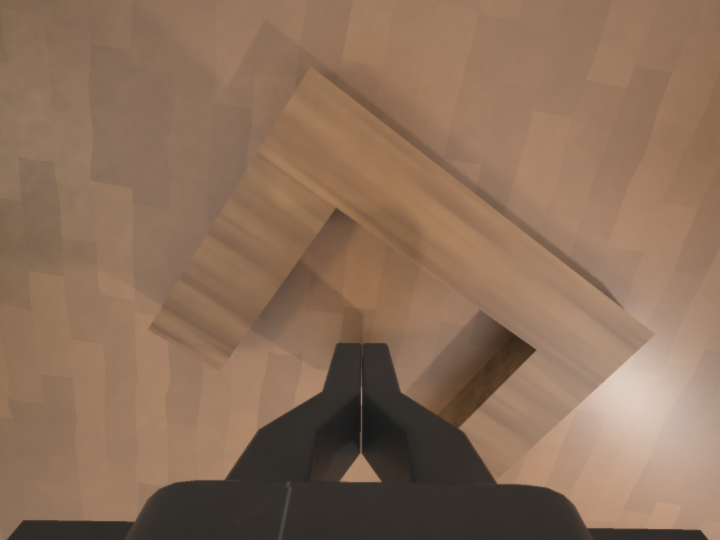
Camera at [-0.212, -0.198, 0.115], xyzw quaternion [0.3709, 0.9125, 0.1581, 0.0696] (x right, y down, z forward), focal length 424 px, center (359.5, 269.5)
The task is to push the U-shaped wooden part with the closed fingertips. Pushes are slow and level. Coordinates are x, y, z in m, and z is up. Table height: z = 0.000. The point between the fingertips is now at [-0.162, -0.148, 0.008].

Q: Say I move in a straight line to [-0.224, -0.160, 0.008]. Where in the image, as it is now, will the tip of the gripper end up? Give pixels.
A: [502, 195]

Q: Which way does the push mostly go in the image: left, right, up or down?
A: up

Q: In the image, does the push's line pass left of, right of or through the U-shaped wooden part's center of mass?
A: Through it

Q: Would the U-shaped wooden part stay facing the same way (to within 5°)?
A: Yes

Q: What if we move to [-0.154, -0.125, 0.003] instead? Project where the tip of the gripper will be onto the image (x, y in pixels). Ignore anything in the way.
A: [391, 421]

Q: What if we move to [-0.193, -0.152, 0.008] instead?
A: [430, 295]
